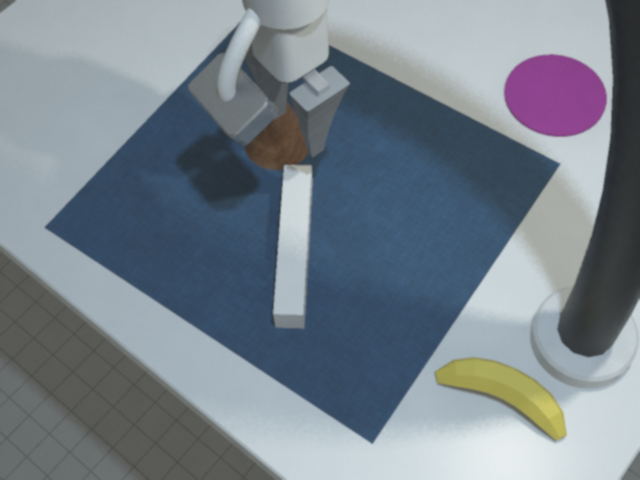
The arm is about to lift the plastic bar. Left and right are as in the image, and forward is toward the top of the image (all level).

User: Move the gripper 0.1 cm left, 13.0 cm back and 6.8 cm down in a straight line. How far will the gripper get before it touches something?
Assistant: About 10.6 cm
